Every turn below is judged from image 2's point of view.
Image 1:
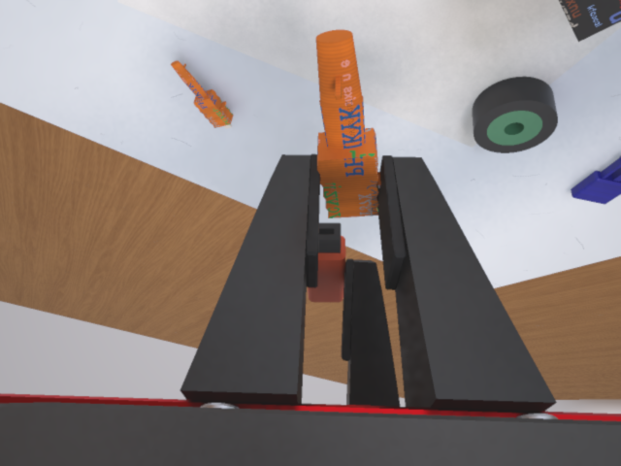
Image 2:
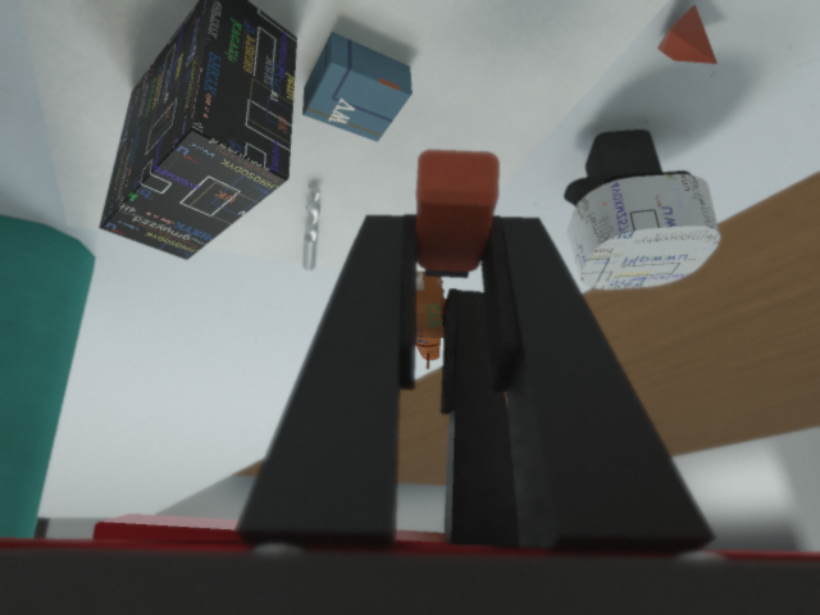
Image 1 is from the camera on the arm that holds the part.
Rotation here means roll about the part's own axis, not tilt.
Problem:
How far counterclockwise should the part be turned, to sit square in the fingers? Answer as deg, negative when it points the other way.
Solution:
+1
